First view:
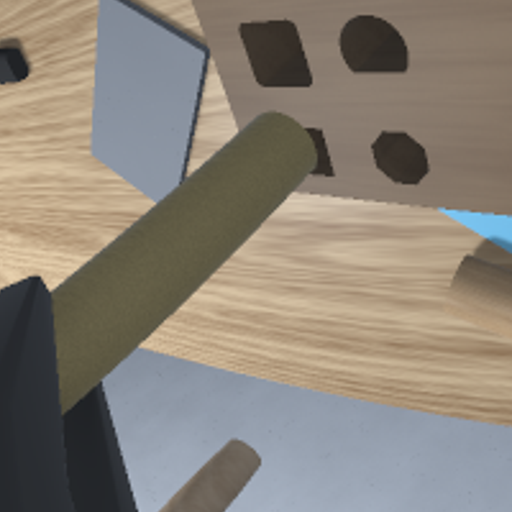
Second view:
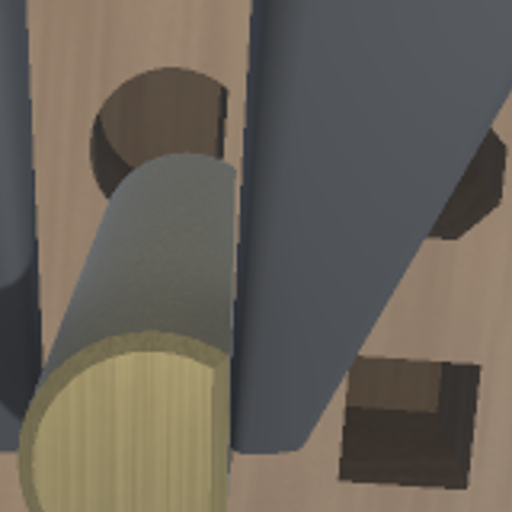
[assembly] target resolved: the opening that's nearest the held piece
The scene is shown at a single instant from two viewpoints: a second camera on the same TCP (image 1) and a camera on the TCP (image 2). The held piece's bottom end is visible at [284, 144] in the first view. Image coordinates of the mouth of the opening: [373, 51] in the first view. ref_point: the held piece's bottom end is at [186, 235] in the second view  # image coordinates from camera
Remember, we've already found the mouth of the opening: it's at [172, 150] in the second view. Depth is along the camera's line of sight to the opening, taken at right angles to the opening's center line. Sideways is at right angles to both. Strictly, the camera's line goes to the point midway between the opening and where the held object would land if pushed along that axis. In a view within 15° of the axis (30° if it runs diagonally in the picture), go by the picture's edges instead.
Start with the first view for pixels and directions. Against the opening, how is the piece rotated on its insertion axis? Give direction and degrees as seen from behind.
Anticlockwise 4°

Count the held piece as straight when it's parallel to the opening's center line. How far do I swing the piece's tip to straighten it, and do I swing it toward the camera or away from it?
3°, toward the camera

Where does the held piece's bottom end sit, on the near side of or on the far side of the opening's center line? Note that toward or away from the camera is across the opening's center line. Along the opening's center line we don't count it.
far side

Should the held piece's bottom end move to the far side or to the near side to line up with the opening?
near side

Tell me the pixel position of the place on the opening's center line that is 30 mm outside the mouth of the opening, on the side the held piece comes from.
[294, 132]

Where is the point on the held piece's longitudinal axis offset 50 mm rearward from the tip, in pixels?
[72, 340]

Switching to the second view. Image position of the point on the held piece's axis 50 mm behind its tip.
[163, 381]

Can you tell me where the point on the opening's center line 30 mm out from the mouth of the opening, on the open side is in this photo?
[170, 212]

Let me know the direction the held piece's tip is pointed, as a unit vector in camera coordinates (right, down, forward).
[0.00, -0.23, 0.97]

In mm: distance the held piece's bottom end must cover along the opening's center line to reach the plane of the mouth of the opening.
31.7 mm

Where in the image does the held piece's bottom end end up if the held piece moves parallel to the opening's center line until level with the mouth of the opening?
[185, 166]

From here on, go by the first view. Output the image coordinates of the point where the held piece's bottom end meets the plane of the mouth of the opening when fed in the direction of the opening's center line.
[369, 57]
